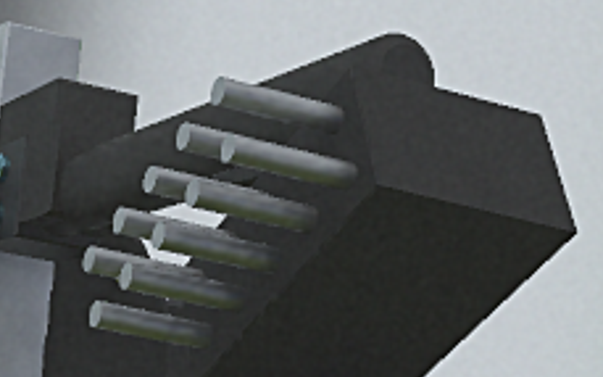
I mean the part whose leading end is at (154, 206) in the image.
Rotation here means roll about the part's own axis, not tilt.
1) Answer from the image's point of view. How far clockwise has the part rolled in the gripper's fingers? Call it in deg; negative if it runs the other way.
-29.1

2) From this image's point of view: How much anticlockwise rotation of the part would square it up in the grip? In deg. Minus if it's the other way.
-29.1
